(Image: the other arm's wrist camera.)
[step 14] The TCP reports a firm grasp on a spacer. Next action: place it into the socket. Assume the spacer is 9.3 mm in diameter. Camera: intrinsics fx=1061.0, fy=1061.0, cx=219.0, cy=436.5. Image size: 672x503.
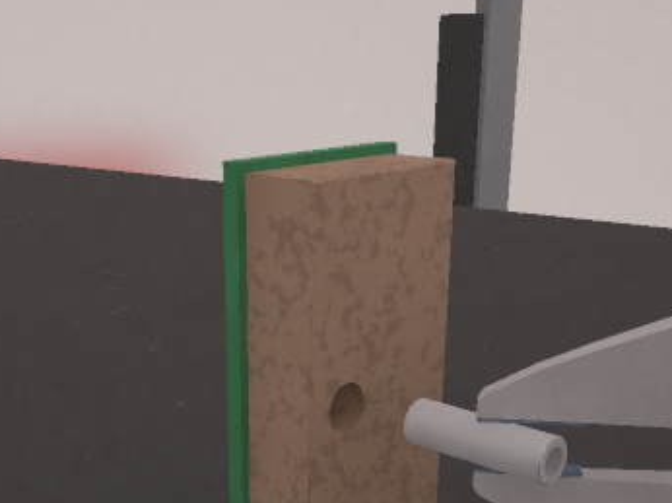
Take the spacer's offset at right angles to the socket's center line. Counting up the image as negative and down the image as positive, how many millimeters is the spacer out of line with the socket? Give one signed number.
-1.8 mm

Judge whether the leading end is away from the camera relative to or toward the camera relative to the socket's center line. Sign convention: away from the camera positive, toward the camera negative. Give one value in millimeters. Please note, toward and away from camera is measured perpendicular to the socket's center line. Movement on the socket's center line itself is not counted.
+4.1

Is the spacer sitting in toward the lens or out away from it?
out

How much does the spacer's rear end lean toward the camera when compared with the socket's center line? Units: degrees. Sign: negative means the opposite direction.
0
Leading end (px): (418, 420)
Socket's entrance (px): (347, 408)
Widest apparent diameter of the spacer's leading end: 46 px
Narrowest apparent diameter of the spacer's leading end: 27 px
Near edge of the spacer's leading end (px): (405, 416)
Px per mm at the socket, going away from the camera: 3.0
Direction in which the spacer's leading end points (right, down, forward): [-0.66, -0.25, 0.70]

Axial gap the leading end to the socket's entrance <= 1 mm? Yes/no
No
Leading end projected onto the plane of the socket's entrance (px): (361, 403)
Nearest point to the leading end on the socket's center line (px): (404, 425)
